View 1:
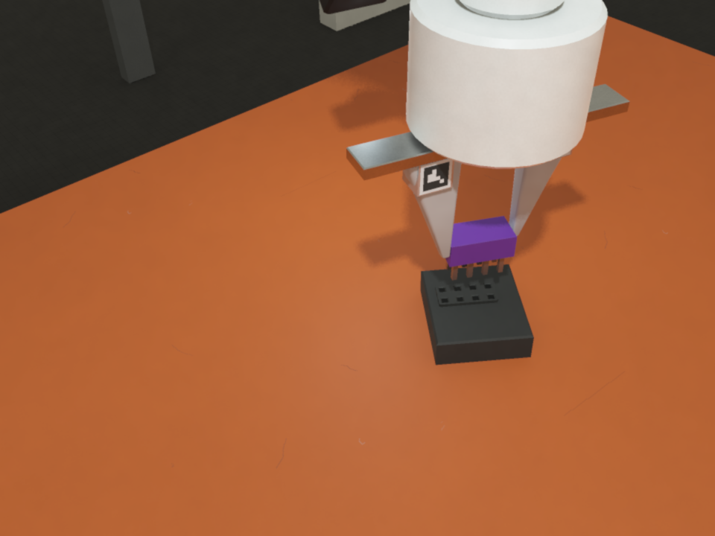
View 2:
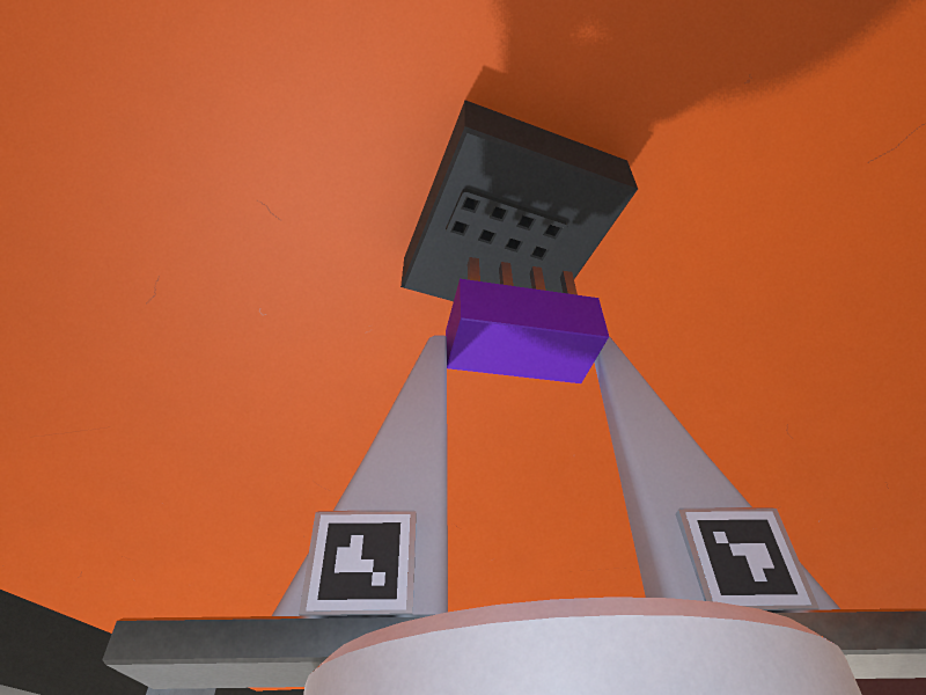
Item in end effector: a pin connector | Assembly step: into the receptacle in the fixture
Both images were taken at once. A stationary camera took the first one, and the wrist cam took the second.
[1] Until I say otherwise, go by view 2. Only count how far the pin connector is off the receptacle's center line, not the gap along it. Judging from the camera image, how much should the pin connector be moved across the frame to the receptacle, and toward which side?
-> 1.3 mm toward the left
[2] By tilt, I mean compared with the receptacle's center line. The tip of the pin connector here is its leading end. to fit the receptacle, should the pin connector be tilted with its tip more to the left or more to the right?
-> right
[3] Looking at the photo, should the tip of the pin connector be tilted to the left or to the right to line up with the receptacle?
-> To the right.
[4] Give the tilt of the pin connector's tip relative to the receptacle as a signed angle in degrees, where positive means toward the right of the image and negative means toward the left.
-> -2°
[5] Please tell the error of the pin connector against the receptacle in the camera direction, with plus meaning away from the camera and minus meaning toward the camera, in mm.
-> +2.8 mm
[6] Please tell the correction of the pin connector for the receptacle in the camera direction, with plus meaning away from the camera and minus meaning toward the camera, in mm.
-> -2.8 mm
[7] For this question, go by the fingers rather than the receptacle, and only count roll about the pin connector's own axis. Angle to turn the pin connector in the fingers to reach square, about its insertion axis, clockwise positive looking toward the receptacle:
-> -10°
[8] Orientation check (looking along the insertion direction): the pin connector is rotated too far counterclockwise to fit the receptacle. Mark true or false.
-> True
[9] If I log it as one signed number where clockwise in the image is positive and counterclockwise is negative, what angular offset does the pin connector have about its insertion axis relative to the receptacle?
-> -9°
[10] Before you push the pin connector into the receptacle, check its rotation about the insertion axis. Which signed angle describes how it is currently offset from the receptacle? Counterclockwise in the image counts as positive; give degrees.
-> +9°
